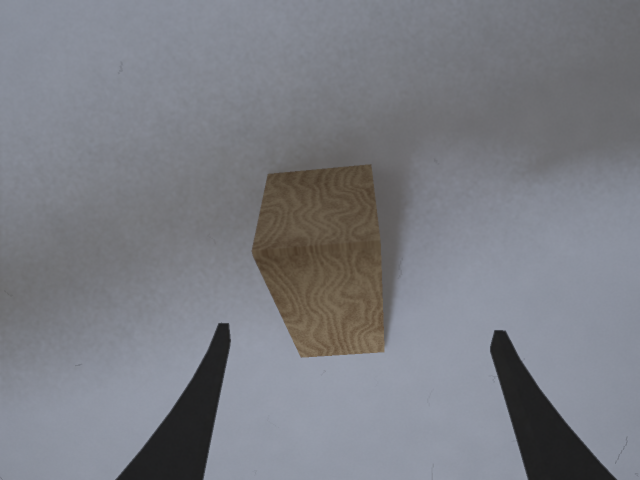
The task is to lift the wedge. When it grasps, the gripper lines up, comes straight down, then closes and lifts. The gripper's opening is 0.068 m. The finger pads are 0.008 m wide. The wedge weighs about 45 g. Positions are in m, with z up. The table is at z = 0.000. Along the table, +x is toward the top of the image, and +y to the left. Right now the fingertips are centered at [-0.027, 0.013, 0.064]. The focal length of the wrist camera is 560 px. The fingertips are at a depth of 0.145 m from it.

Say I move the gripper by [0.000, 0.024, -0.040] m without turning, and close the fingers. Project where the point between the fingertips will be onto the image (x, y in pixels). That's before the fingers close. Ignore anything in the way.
[281, 245]

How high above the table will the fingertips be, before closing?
0.023 m

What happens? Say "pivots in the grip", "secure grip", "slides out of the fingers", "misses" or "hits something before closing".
secure grip
